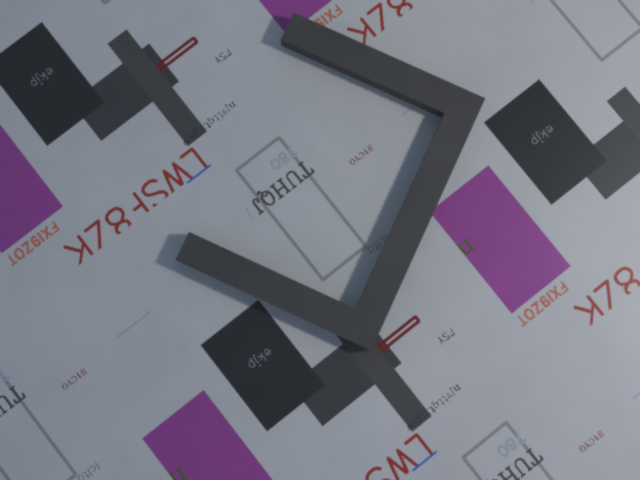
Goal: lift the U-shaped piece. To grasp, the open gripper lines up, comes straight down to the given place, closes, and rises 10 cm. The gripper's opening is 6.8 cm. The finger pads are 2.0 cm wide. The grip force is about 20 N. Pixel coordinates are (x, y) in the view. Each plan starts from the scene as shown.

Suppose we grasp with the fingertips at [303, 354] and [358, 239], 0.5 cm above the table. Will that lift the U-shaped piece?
Yes.

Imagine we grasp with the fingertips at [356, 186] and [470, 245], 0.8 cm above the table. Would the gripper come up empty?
No

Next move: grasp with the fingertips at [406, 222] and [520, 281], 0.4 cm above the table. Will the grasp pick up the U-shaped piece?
No.

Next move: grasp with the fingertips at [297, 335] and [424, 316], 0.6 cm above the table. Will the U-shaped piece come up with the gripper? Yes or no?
No

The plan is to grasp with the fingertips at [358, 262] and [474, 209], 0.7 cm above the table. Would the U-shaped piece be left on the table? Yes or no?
No

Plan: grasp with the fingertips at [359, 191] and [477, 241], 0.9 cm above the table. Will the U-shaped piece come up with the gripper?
Yes.
